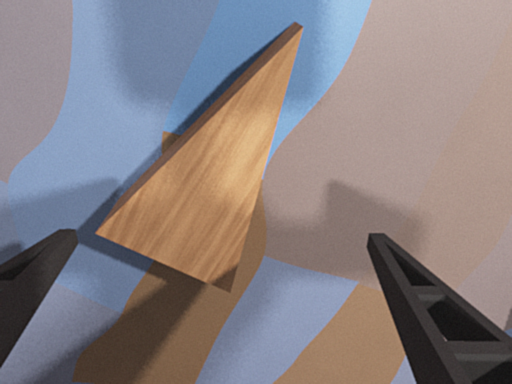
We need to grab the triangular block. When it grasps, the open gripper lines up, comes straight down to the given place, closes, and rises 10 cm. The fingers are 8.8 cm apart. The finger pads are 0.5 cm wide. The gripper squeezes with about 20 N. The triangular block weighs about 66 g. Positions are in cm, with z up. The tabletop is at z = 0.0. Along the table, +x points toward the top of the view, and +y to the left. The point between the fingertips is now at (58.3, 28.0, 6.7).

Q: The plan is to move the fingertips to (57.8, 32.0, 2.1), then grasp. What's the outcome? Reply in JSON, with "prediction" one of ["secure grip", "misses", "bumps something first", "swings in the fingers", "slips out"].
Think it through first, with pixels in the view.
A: Open fingertips: (29, 182) and (241, 185)
Their height above the table: 2.1 cm
Way in: a finger hits the triangular block at (251, 204).
Answer: {"prediction": "bumps something first"}
